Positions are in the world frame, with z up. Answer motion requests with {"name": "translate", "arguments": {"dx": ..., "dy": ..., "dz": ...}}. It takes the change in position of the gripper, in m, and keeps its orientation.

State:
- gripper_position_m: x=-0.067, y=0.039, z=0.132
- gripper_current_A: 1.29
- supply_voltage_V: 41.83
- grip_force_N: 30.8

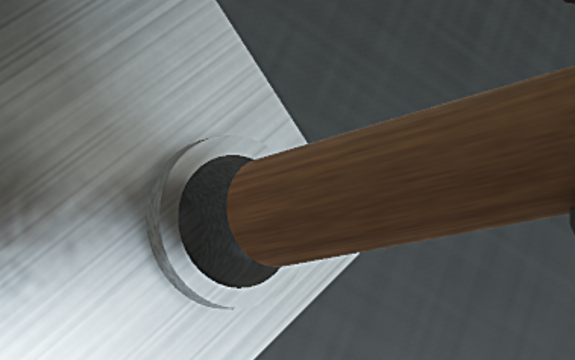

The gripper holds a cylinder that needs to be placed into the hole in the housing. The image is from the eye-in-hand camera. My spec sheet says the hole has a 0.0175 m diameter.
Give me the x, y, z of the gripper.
x=-0.067, y=0.039, z=0.132
